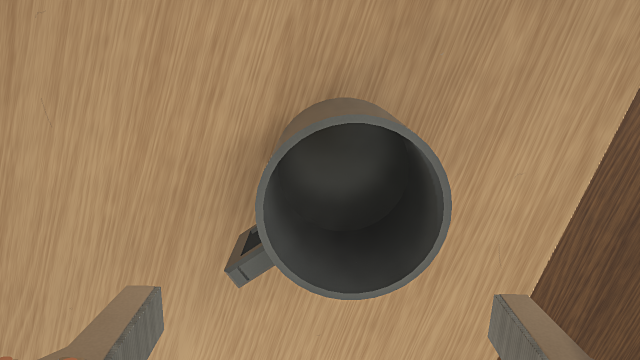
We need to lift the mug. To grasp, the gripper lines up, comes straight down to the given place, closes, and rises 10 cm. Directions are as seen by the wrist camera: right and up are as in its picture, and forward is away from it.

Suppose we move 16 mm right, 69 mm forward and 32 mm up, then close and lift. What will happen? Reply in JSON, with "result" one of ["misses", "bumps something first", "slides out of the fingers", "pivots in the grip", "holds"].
{"result": "holds"}

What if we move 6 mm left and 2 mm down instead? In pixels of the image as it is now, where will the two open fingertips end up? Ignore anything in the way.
(143, 313) and (471, 321)

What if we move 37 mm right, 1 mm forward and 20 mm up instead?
(277, 247) and (601, 254)

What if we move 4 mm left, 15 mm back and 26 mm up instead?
(129, 234) and (496, 243)
